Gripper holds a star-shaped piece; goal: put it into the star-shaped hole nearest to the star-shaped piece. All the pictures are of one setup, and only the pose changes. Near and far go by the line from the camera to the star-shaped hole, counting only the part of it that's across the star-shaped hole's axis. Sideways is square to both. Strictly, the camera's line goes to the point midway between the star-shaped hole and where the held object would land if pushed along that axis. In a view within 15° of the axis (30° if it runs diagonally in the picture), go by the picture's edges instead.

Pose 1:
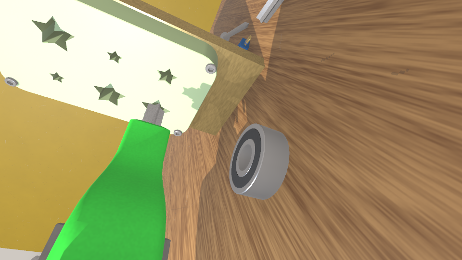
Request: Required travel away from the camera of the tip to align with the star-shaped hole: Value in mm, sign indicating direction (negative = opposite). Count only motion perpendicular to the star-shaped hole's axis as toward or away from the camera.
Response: -1
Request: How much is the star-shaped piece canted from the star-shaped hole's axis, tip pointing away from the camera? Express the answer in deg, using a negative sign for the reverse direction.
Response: 7

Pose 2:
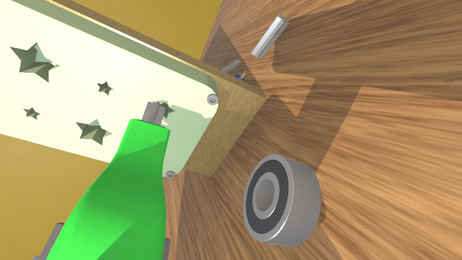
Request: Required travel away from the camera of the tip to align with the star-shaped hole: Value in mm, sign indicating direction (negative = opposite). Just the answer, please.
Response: 2
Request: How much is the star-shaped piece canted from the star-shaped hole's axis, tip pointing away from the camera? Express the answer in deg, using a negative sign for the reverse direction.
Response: -11

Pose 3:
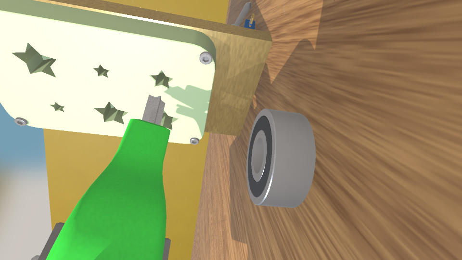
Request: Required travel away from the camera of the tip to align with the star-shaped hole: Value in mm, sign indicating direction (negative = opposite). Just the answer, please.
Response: -5
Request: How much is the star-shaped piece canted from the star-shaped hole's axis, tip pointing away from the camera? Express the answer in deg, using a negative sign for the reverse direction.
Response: -9

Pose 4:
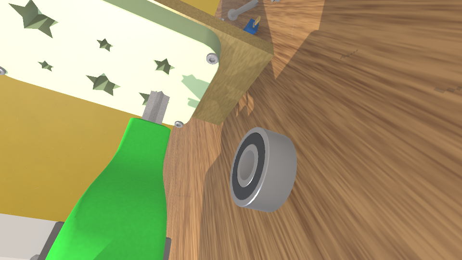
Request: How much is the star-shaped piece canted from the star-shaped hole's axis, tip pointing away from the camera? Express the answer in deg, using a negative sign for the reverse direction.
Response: -13
